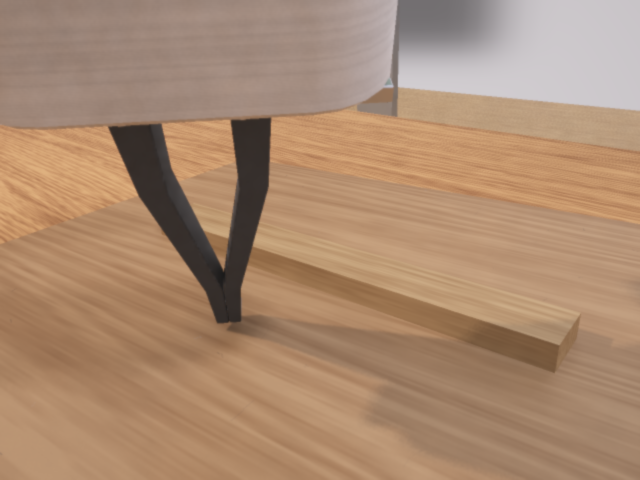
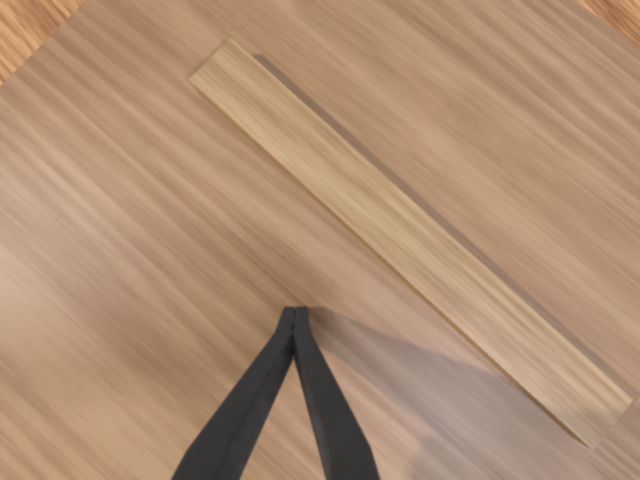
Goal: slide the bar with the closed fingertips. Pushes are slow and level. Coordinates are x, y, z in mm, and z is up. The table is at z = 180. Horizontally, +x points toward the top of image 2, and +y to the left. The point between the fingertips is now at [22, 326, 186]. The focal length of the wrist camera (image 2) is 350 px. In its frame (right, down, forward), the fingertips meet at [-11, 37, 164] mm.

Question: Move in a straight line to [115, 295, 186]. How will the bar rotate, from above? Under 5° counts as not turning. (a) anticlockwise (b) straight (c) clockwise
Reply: c

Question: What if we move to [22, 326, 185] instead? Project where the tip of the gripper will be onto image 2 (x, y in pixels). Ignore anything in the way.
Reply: [296, 319]
